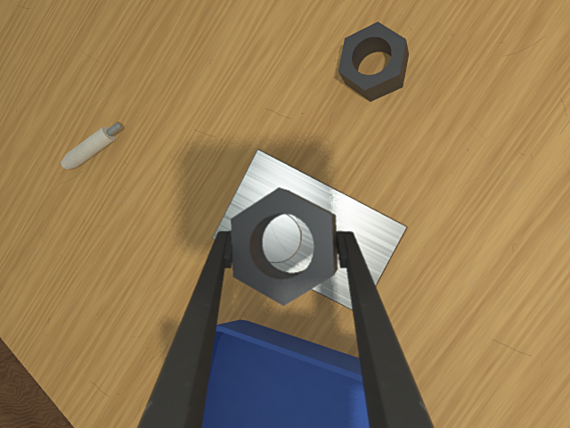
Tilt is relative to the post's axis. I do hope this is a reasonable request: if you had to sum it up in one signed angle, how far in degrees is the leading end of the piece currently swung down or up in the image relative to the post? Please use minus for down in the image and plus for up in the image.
-3°
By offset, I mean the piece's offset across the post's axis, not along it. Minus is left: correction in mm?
-5.5 mm
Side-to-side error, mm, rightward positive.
5.5 mm
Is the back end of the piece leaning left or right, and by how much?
Left, 11°
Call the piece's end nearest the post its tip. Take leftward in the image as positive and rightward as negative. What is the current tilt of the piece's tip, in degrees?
-11°
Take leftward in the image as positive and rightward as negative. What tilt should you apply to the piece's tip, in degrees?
11°
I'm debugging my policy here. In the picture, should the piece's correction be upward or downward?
Upward
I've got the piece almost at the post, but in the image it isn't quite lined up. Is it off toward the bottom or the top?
bottom
